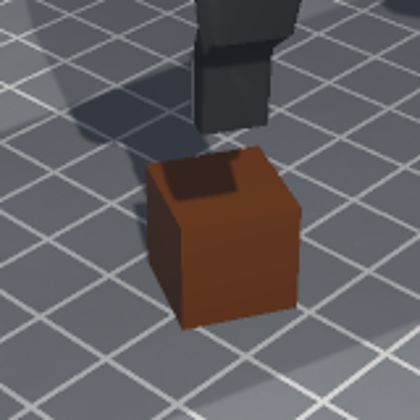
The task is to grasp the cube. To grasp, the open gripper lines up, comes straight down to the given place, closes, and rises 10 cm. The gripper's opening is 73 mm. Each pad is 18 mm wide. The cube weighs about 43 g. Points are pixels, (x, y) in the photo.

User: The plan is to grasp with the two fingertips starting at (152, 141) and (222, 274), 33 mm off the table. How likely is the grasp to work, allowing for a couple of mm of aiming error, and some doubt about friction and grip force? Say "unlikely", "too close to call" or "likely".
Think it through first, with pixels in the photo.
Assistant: Way in: clear.
The fingers overlap it by 3 mm from their tips.
Width at the pads: 36 mm
Once gripped, the pads press on it head-on.
Weight: about 43 g
Center of mass: (221, 236), 12 mm horizontally from the middle of where it's gripped
The pads can hold that.
Answer: likely
